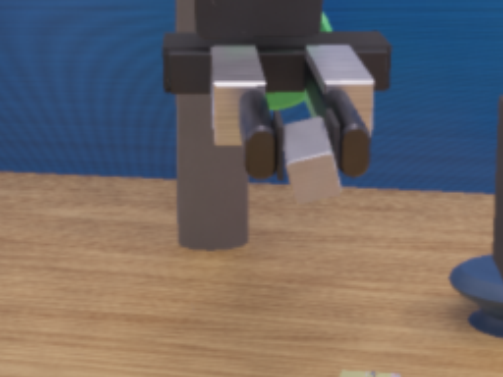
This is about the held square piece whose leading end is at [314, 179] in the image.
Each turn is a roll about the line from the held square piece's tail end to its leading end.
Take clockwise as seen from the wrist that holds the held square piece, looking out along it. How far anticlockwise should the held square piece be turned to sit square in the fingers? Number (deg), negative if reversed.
14
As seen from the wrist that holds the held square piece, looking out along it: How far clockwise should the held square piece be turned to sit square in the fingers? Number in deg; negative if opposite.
-14
